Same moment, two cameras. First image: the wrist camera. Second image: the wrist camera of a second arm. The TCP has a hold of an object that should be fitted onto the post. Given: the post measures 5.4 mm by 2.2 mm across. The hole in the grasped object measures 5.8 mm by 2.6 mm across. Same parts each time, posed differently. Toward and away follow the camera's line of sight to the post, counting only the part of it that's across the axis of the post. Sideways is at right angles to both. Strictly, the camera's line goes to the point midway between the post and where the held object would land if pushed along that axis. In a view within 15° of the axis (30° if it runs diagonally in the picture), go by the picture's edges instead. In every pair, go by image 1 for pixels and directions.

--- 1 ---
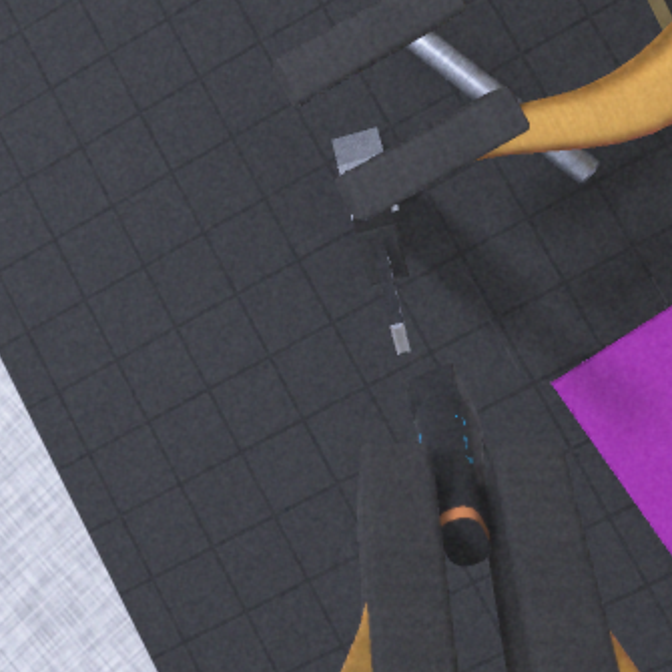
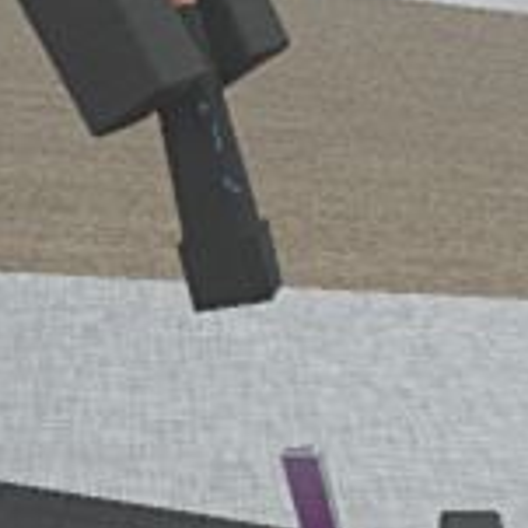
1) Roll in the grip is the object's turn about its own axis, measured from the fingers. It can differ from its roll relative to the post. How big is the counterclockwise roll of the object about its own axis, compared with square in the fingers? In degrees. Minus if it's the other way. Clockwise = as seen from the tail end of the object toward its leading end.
26
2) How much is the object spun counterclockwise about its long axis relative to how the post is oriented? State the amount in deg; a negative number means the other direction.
11
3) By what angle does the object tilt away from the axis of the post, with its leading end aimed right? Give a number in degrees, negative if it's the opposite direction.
3
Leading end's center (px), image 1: (443, 400)
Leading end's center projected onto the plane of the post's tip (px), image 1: (426, 337)

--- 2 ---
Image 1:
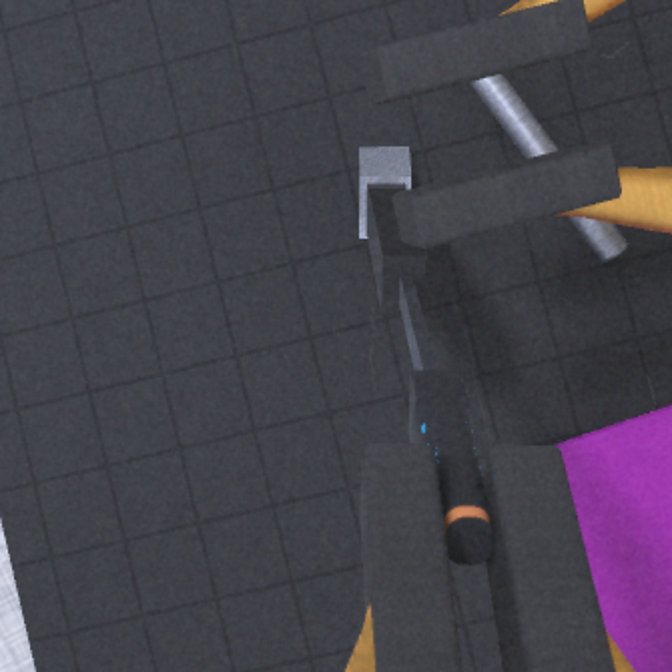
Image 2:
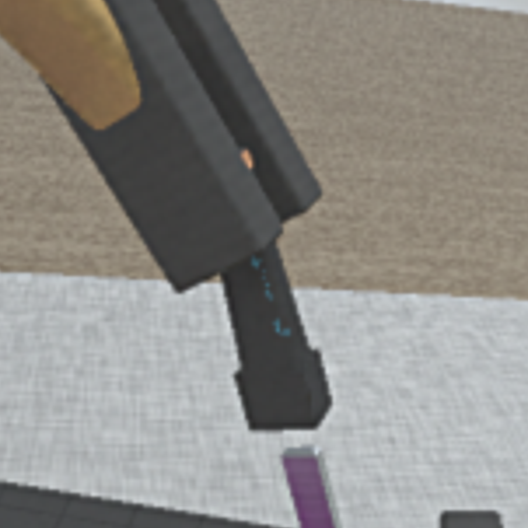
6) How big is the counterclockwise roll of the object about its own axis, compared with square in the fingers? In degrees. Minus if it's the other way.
0
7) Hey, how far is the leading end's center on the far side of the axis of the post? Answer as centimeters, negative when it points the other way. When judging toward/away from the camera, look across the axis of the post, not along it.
0.00
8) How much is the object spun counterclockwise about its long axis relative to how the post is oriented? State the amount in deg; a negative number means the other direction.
0
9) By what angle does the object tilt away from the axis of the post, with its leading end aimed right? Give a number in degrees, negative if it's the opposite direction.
0
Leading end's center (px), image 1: (434, 402)
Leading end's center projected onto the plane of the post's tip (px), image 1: (430, 388)

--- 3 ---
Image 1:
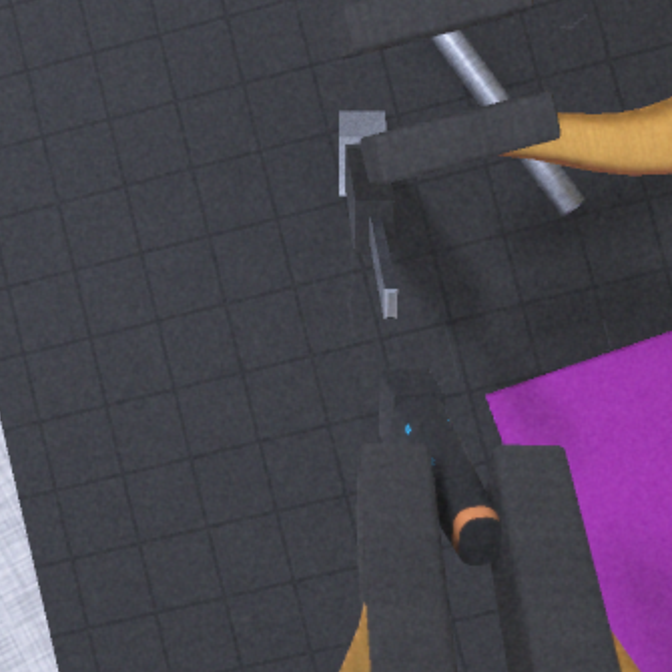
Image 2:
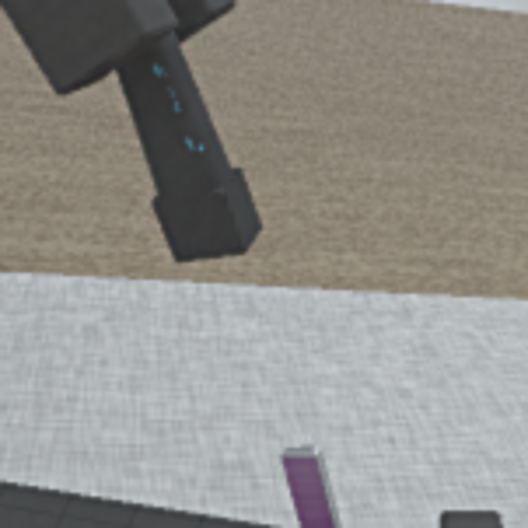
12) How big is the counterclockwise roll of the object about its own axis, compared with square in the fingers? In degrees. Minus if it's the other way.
0
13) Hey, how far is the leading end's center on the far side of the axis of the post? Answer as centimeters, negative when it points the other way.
0.35
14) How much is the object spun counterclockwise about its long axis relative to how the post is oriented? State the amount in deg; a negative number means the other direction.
0
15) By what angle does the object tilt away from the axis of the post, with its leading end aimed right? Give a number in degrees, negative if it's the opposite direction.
-9
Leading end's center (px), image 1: (403, 401)
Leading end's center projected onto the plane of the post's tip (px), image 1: (388, 325)

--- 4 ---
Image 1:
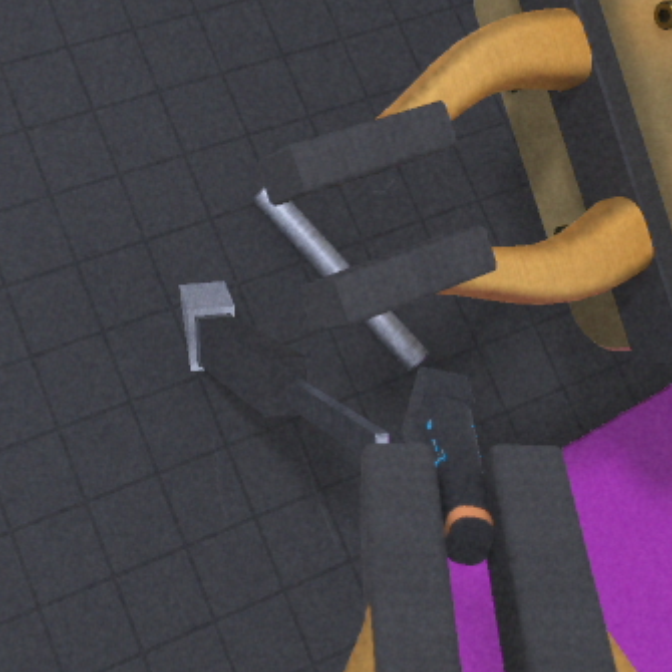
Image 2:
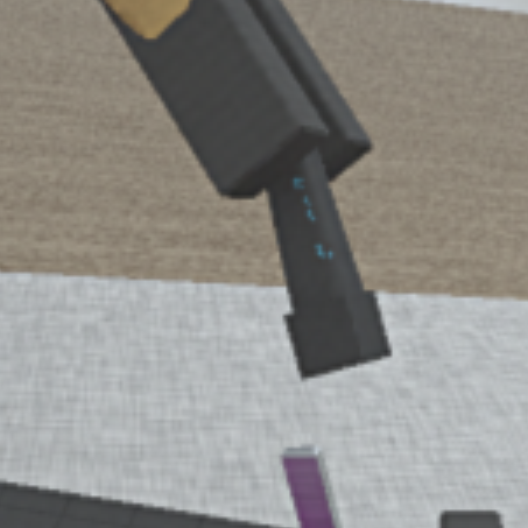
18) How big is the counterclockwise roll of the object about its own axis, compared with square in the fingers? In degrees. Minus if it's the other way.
-12
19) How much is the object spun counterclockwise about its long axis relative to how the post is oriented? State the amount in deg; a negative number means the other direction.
-12
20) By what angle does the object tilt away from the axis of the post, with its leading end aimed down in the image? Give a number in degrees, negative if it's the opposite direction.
-20
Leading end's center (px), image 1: (434, 402)
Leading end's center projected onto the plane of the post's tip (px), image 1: (396, 383)

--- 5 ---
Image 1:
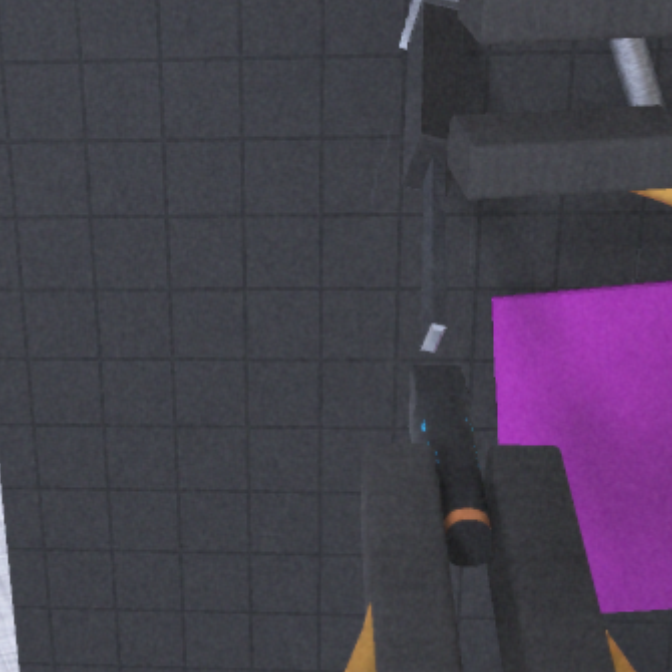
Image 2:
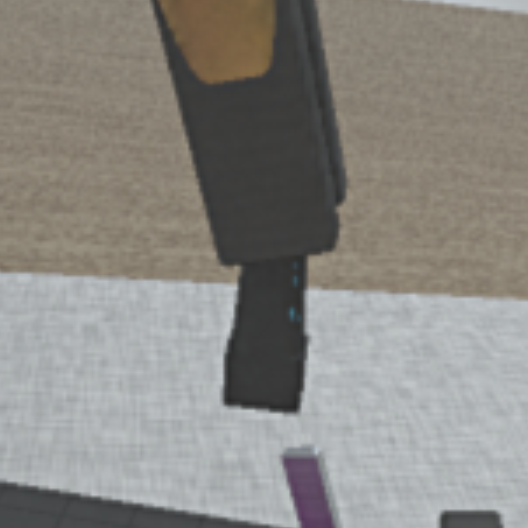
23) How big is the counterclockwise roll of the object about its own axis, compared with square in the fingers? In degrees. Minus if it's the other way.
0
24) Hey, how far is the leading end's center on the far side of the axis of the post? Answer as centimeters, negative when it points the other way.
0.29
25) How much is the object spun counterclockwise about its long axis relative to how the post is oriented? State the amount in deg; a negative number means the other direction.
14
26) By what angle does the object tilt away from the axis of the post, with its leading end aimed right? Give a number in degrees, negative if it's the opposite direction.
-6
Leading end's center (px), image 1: (434, 397)
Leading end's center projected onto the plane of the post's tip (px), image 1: (434, 355)
